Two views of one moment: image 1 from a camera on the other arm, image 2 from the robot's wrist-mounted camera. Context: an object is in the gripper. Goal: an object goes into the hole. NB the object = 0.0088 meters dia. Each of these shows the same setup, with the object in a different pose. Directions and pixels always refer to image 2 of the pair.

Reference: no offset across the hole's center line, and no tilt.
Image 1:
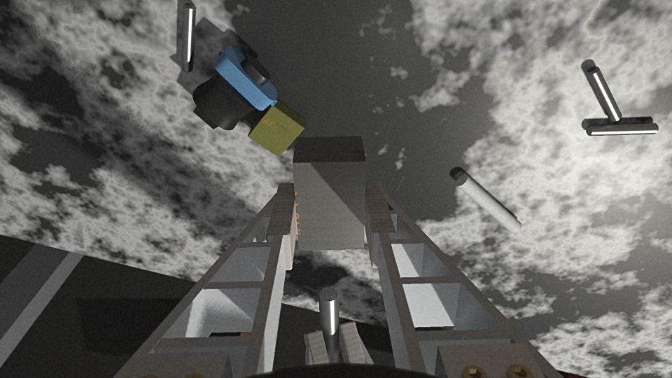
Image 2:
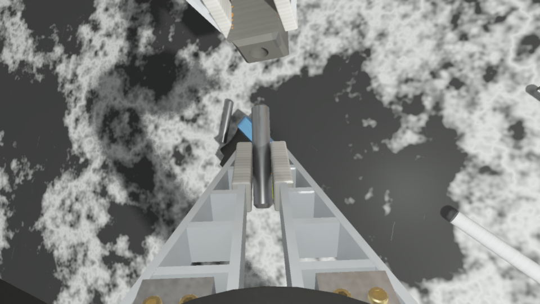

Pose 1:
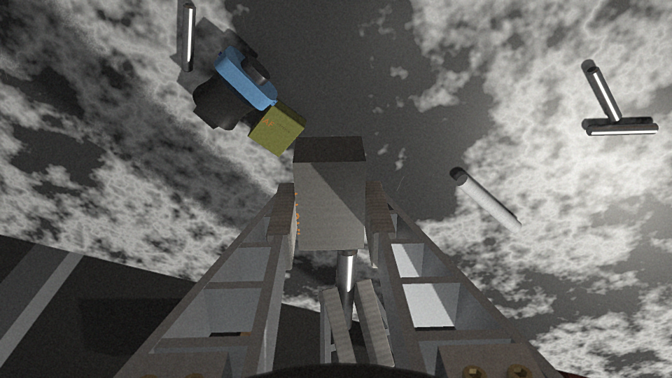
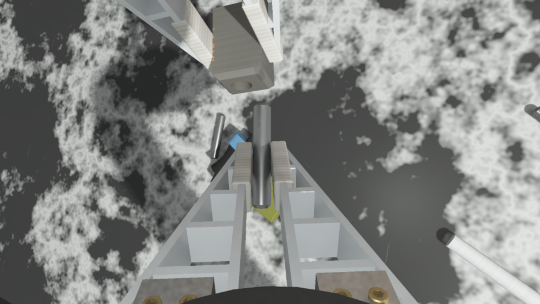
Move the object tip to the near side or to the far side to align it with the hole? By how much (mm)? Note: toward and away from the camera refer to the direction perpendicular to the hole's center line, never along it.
near side, 2.1 mm
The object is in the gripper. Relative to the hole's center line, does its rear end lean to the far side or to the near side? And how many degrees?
far side, 3°
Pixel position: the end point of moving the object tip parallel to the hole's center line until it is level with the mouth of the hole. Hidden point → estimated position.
[261, 87]
